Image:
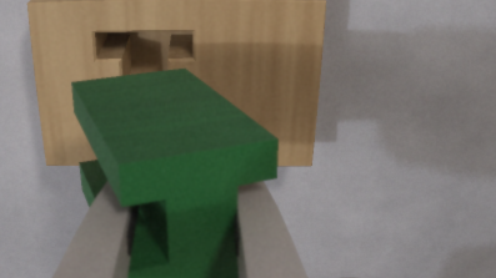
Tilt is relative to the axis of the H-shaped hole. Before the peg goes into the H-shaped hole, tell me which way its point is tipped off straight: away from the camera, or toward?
Away
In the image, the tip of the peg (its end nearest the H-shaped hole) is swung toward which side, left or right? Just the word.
left
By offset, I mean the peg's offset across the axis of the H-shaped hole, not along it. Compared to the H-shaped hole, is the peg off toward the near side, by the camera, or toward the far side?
Toward the near side, 1.1 mm.
